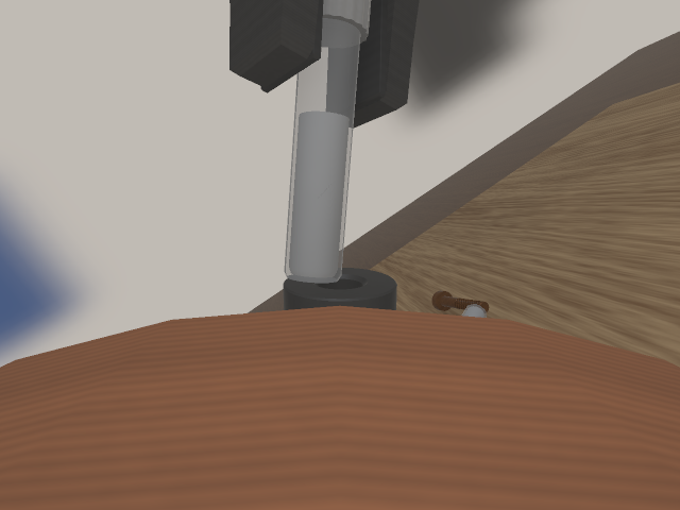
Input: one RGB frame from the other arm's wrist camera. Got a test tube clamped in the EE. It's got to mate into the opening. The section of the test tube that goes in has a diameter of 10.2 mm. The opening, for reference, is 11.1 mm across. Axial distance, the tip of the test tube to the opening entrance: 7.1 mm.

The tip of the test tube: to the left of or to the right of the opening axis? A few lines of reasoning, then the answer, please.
Tip at (312, 278), opening at (340, 281)
Gap along the axis ≈ 7.1 mm
Pushed straight in, it lands at (313, 316)
Its miss has a component of 26.7 px left
Scale that way ≈ 4.79 px/mm
Offset = 26.7 / 4.79 = 5.6 mm
So: Left

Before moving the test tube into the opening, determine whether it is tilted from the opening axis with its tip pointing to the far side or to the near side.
Near side

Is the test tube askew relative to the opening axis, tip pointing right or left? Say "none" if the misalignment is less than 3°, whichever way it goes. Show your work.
Tip at (312, 278)
30 mm back along its center line: (325, 105)
If it were straight, that would be at (309, 100)
The difference has a component of 14.7 px right
At about 6.01 px/mm, that's 14.7 / 6.01 = 2.4 mm
Its back end leans asin(2.4 / 30) = 5° that way, so its tip points left
So: Left

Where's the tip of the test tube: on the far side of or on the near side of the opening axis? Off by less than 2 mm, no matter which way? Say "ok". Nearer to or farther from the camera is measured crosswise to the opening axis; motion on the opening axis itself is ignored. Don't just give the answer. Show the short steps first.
Tip at (312, 278), opening at (340, 281)
Gap along the axis ≈ 7.1 mm
Pushed straight in, it lands at (313, 316)
Its miss has a component of 34.1 px to the near side
Scale that way ≈ 1.52 px/mm
Offset = 34.1 / 1.52 = 22.4 mm
So: Near side

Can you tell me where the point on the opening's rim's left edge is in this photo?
(316, 281)

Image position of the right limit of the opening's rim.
(363, 280)

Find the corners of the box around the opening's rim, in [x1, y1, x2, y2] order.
[316, 274, 363, 288]

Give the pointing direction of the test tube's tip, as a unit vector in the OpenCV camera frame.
[-0.08, 0.99, 0.10]

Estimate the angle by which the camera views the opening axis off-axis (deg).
74°
